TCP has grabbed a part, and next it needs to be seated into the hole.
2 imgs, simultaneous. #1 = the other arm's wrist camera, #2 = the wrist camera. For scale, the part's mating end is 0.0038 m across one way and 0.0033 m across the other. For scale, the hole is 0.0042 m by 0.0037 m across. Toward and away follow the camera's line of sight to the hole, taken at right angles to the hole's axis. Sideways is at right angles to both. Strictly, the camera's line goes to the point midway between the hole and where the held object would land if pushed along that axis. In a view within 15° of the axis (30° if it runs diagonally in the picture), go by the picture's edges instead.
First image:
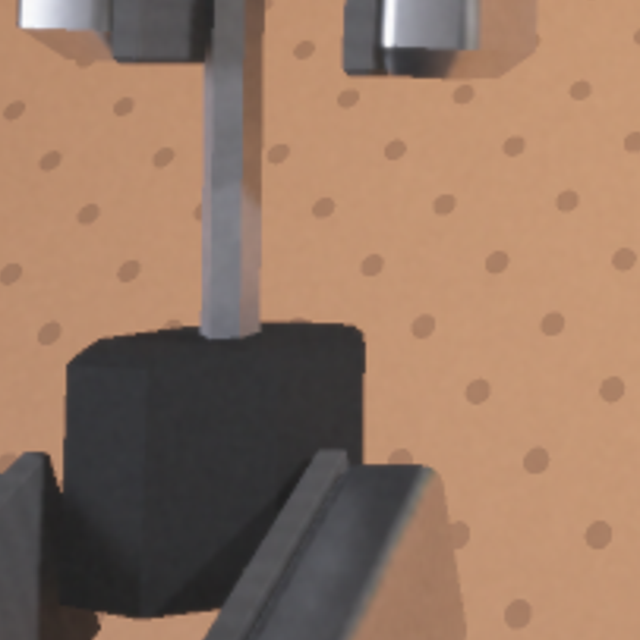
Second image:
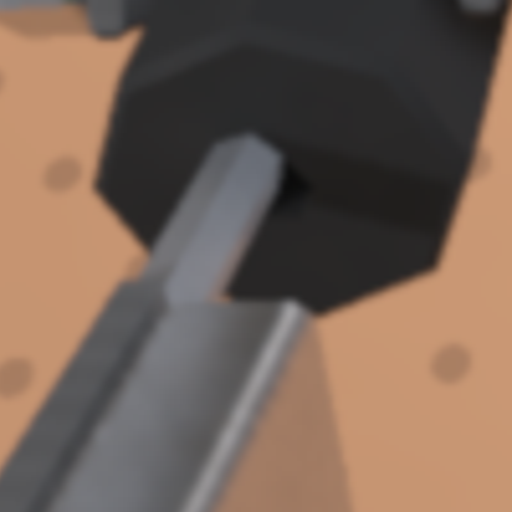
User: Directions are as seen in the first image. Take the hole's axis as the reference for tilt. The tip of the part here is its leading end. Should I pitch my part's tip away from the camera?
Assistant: No.
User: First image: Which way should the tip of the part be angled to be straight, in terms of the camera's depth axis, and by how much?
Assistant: Toward the camera, 6°
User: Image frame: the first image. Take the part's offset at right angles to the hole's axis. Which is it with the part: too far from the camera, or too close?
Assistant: Too close to the camera, 2 mm.
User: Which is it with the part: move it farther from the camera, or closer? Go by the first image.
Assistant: Move it farther from the camera, 2 mm.
